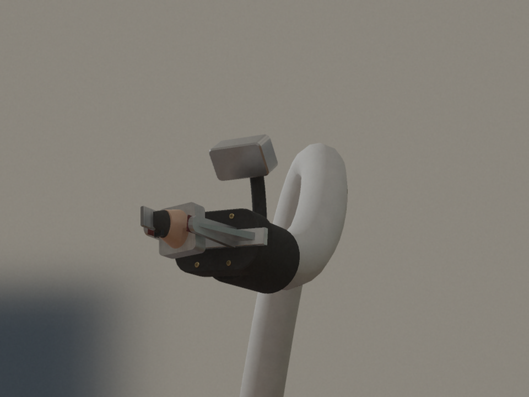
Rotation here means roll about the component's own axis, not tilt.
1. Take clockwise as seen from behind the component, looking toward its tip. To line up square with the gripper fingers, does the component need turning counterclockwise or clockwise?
counterclockwise

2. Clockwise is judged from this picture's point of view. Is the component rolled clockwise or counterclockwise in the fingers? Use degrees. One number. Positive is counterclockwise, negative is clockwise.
+7

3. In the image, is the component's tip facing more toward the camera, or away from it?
toward
